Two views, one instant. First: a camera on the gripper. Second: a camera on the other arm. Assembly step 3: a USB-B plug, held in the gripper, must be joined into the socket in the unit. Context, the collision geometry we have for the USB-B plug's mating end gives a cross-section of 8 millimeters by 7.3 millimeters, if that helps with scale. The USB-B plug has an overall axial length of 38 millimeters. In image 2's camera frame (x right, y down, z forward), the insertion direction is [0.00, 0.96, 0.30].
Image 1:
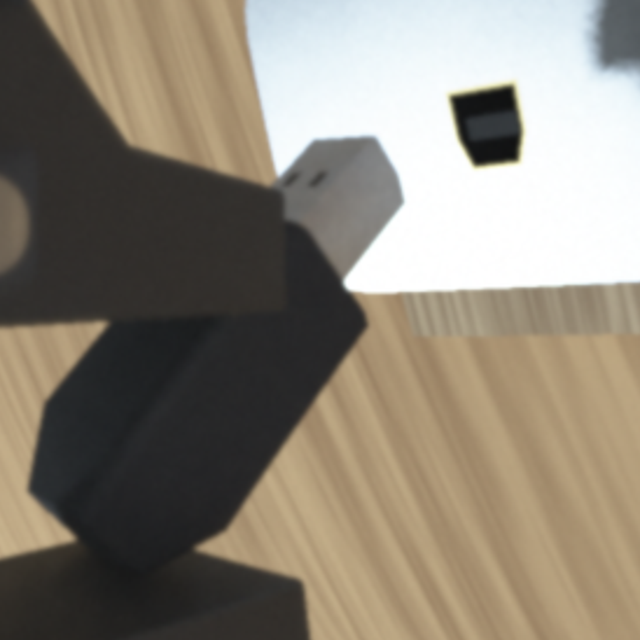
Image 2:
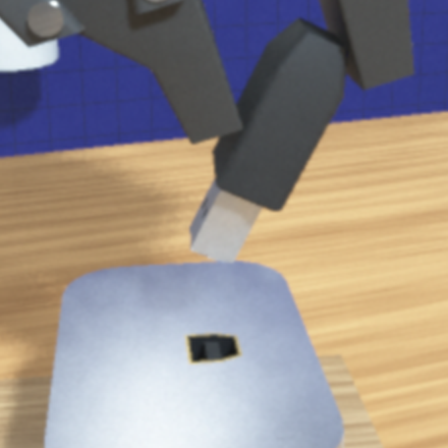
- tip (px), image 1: [365, 168]
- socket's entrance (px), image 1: [488, 127]
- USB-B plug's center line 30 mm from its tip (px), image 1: [143, 447]
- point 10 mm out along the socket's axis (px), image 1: [423, 150]
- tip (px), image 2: [210, 247]
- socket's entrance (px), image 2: [213, 347]
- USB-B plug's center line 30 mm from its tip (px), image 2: [298, 79]
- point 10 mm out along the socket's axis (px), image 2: [212, 291]
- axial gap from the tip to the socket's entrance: 18 mm
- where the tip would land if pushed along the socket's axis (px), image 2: [212, 347]
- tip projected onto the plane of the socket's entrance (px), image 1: [488, 125]
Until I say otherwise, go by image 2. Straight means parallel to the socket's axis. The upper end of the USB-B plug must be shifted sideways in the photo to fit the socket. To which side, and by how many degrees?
Left, 26°
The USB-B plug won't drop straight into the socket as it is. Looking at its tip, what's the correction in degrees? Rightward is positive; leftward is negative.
+26°
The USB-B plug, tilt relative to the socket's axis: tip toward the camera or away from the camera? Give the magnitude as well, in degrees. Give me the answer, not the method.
away, 3 degrees
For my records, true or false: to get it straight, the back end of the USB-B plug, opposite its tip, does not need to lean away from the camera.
False
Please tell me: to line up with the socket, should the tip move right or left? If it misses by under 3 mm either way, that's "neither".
neither
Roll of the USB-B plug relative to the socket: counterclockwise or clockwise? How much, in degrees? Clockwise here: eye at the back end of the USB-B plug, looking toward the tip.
clockwise, 3 degrees
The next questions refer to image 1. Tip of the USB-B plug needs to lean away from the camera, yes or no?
Yes
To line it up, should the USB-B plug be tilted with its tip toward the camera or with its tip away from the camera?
Tilt it 9° with its tip away from the camera.
